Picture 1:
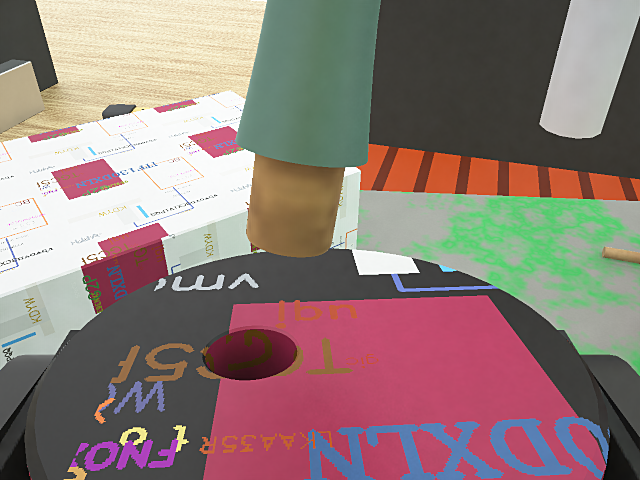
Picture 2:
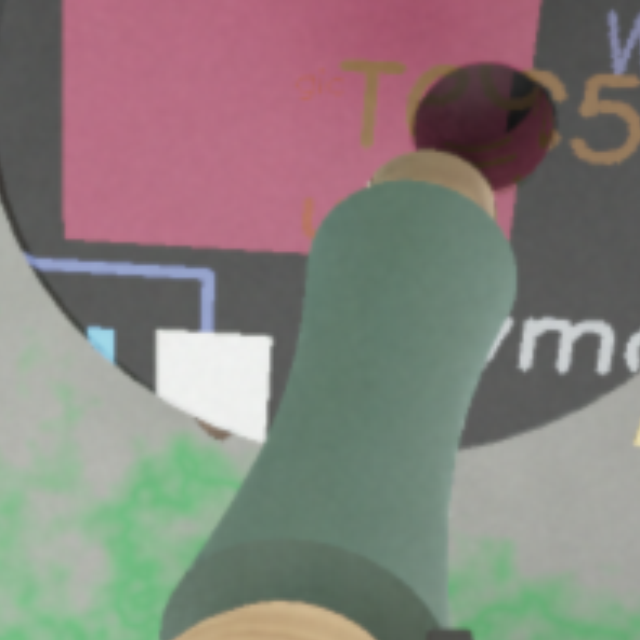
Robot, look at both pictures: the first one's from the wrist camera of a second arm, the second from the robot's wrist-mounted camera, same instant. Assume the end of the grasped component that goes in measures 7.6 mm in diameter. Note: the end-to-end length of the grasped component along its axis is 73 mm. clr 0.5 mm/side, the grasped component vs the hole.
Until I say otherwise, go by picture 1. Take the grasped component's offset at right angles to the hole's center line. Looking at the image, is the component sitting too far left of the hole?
No

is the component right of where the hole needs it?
yes

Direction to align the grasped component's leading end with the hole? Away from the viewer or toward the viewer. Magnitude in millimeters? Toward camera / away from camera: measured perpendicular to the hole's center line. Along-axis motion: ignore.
0.4 mm toward

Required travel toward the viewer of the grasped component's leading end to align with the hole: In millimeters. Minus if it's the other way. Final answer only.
+0.4

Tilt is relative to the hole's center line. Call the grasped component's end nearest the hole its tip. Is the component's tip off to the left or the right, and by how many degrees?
The left, 9.5°
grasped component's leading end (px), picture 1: [288, 240]
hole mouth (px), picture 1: [251, 350]
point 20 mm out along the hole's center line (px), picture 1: [238, 140]
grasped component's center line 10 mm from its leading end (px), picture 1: [305, 127]
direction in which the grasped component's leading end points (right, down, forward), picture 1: [-0.16, 0.92, 0.35]
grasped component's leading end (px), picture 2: [429, 209]
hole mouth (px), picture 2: [483, 130]
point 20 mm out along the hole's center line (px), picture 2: [512, 279]
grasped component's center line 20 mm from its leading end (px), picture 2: [379, 390]
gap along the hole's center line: 10.9 mm
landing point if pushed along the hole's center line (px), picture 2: [420, 134]
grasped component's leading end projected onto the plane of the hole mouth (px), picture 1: [291, 345]

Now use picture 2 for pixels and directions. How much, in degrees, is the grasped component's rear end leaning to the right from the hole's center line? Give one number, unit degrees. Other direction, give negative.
-9.4

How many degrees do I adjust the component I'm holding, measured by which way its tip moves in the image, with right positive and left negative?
-9.4°
